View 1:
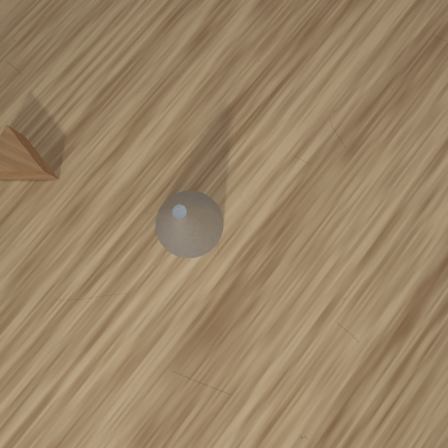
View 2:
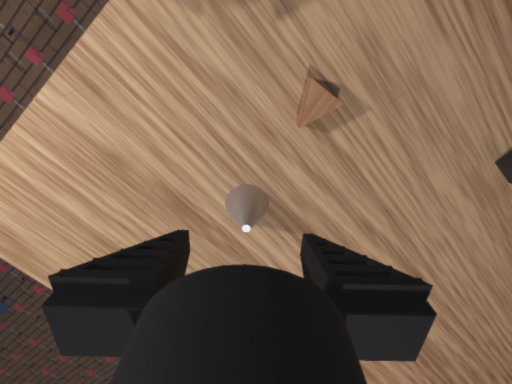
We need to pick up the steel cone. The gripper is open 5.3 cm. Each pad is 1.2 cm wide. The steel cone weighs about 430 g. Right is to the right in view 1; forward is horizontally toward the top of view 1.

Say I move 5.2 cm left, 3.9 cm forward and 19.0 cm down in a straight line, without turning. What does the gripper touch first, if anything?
The triangular block
